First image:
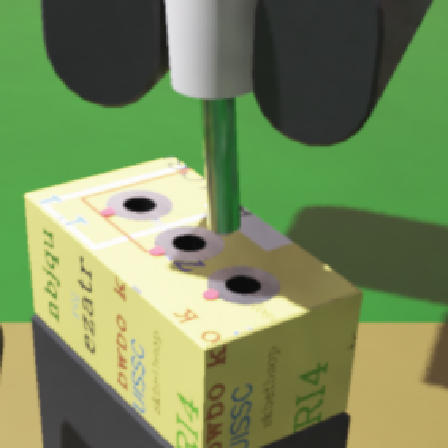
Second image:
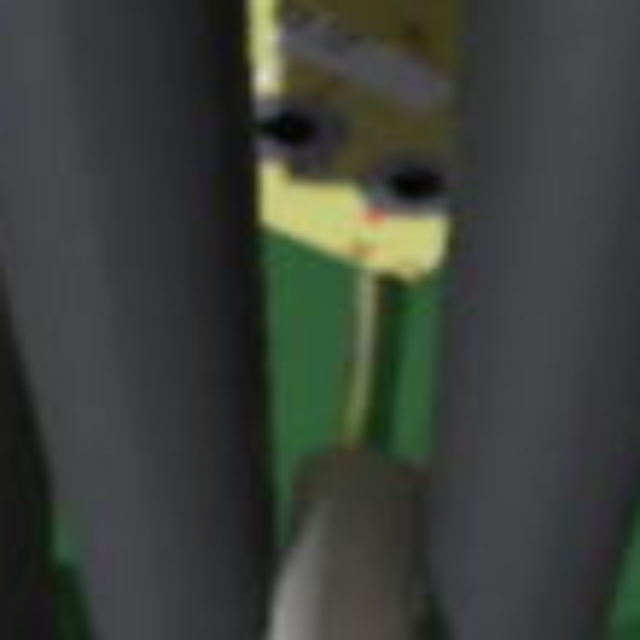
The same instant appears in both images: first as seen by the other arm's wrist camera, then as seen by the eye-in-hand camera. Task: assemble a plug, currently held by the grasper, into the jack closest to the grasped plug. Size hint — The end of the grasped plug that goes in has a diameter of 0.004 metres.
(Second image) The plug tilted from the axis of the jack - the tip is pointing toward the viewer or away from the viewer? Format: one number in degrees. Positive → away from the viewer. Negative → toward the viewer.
1
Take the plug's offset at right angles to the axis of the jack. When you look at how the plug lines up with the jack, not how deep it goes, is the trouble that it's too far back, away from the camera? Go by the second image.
Yes
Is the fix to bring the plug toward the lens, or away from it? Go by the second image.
Toward the lens, 1.2 mm.
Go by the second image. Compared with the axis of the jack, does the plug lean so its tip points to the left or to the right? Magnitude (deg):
Right, 5 deg
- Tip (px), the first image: (224, 230)
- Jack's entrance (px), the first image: (243, 285)
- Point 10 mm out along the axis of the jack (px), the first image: (247, 214)
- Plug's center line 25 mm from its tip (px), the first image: (214, 17)
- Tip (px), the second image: (384, 277)
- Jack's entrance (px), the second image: (414, 185)
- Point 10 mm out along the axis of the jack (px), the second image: (415, 291)
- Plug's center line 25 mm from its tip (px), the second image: (351, 562)
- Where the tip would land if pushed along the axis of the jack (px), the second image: (384, 194)
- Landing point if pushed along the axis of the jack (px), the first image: (222, 286)
